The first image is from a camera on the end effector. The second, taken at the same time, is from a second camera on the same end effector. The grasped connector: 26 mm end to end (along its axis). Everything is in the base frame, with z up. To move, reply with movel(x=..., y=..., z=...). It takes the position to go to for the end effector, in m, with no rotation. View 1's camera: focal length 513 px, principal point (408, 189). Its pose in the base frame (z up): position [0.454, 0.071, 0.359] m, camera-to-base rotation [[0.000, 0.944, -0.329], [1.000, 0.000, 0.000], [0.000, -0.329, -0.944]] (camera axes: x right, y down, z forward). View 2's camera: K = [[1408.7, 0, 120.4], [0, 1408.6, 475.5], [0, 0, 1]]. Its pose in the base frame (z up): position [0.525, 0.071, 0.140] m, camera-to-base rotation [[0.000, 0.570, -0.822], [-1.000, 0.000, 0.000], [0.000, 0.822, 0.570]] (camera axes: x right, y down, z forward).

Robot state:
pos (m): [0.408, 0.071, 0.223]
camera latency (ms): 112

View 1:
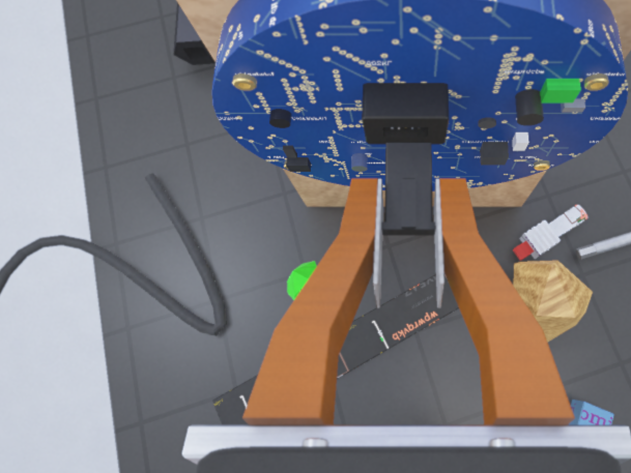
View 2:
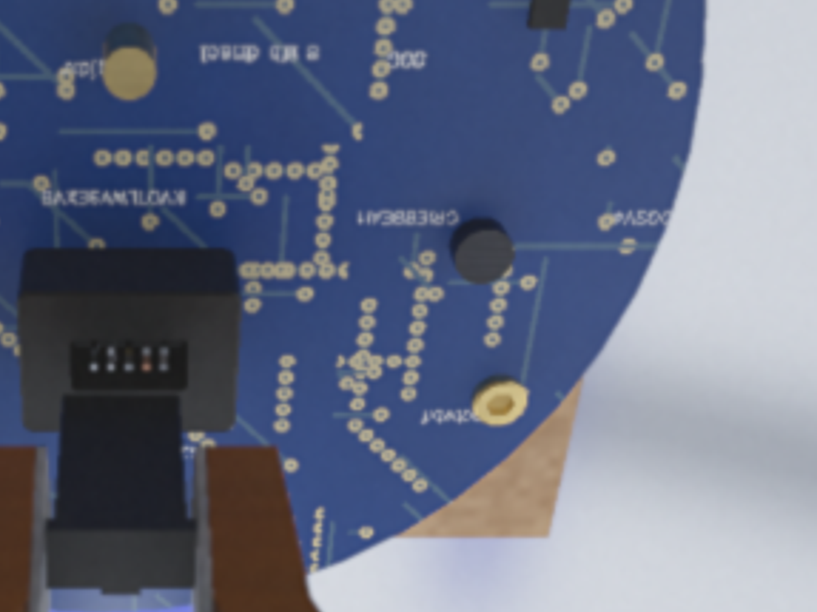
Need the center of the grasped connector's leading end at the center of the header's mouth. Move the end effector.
movel(x=0.402, y=0.070, z=0.220)
